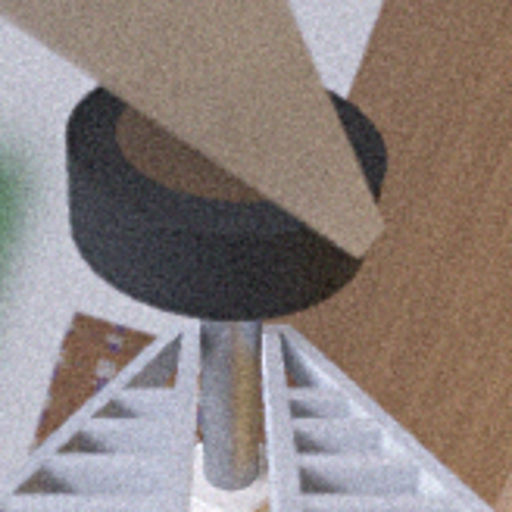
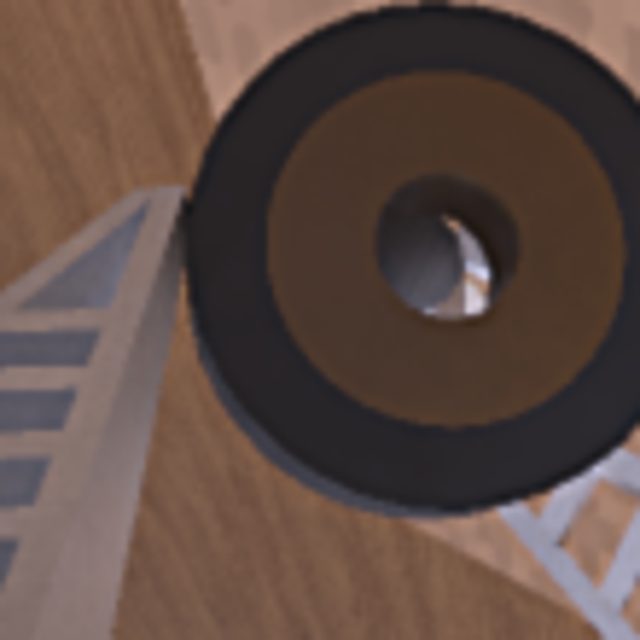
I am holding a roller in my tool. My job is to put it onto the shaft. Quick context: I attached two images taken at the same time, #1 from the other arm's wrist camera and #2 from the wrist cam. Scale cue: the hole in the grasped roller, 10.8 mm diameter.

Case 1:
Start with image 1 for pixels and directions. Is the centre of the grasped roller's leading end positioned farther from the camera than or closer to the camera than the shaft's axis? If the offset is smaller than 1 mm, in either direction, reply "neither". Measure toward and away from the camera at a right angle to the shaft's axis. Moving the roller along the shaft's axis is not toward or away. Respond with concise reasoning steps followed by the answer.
Leading end at (219, 223), shaft at (231, 240)
Gap along the axis ≈ 3.8 mm
Pushed straight on, it lands at (219, 248)
Its miss has a component of 8.2 px closer to the camera
Scale that way ≈ 3.86 px/mm
Offset = 8.2 / 3.86 = 2.1 mm
=> Closer

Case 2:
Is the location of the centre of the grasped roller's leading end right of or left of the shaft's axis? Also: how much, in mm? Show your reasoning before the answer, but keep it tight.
Leading end at (219, 223), shaft at (231, 240)
Gap along the axis ≈ 3.8 mm
Pushed straight on, it lands at (219, 248)
Its miss has a component of 11.5 px left
Scale that way ≈ 7.61 px/mm
Offset = 11.5 / 7.61 = 1.5 mm
=> 1.5 mm left

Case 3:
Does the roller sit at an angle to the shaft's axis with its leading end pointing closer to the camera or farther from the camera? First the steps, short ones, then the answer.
Leading end at (219, 223)
10 mm back along its center line: (226, 157)
If it were straight, that would be at (218, 150)
The difference has a component of 5.0 px closer to the camera
At about 3.44 px/mm, that's 5.0 / 3.44 = 1.5 mm
Its tail end leans asin(1.5 / 10) = 9° that way, so its leading end points farther from the camera
=> Farther
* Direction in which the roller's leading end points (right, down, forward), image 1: [-0.09, 0.75, 0.66]
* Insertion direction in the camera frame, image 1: [0.00, 0.84, 0.55]
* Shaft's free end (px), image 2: (410, 259)
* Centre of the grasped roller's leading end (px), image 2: (422, 278)
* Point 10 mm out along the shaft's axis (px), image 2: (405, 233)
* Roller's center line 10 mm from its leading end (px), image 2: (441, 252)
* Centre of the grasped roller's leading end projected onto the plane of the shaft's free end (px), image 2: (424, 287)

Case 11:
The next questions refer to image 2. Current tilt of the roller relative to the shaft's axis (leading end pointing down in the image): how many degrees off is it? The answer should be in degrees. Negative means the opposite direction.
1

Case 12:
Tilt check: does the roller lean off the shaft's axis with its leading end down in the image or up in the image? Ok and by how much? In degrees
1° down
